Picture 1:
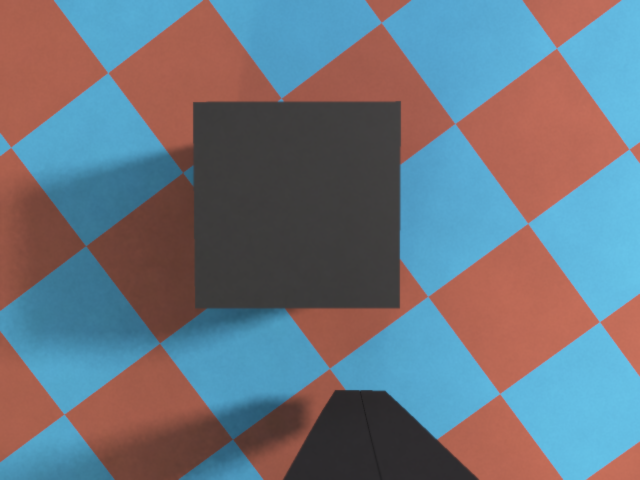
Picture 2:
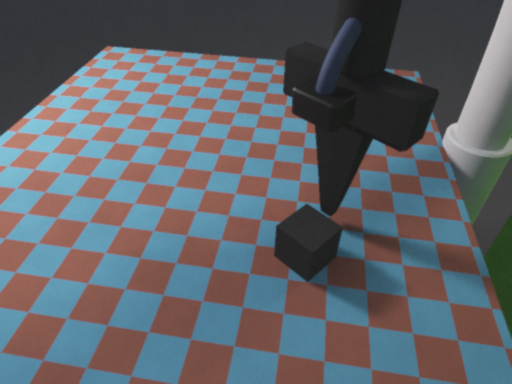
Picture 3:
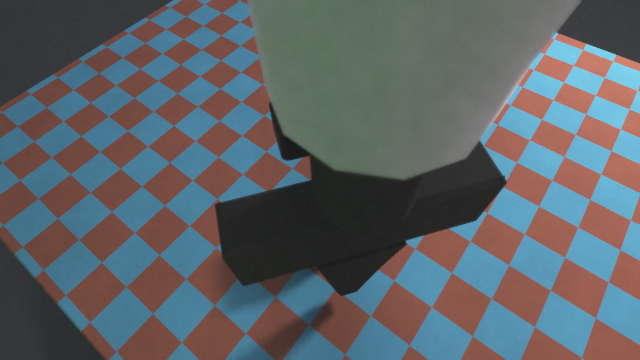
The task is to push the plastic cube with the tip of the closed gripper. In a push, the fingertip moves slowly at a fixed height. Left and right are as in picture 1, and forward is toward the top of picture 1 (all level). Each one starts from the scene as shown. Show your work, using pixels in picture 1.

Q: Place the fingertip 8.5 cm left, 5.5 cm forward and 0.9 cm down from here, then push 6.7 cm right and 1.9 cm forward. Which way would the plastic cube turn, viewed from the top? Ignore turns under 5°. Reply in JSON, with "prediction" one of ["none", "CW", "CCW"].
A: Center of mass: (301, 208)
Path: (78, 214) to (299, 149)
Looking along the push, its line passes 1.8 cm left of the center of mass.
Pushing on the left turns it clockwise.
Answer: {"prediction": "CW"}

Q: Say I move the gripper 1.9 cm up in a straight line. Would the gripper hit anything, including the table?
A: Path of the gripper's tip: (359, 405) to (364, 433)
Height above the table: 1.5 cm to 3.4 cm
Nothing is in the way.
Answer: No
